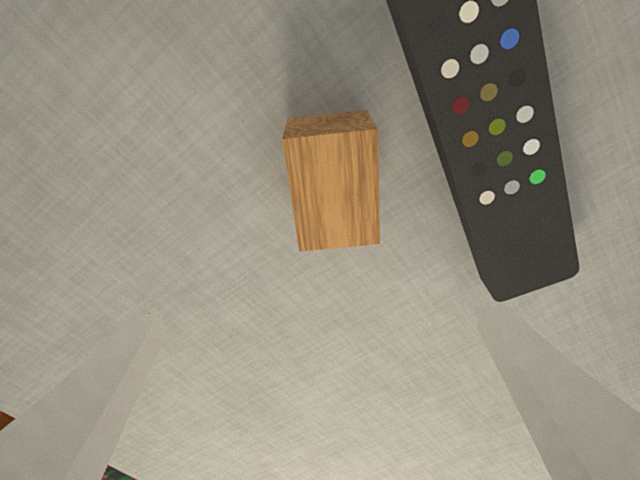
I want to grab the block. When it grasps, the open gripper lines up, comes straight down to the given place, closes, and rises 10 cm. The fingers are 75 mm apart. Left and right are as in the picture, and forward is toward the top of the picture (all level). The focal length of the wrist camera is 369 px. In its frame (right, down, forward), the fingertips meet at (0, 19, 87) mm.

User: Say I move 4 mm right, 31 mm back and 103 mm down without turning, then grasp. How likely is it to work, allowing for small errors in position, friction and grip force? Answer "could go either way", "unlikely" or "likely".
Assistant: could go either way
